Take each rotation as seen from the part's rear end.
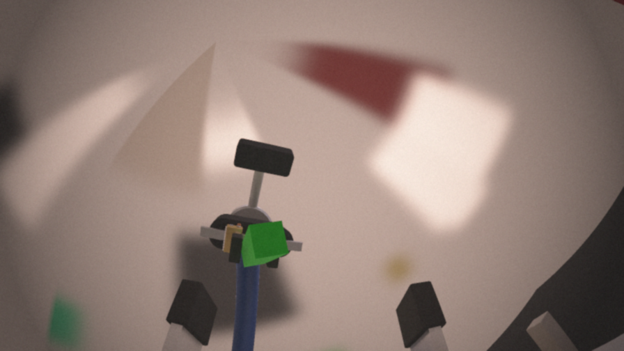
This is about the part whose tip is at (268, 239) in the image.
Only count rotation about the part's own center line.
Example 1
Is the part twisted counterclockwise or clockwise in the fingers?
clockwise
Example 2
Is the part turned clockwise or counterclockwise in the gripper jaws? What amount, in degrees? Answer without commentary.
clockwise, 17°
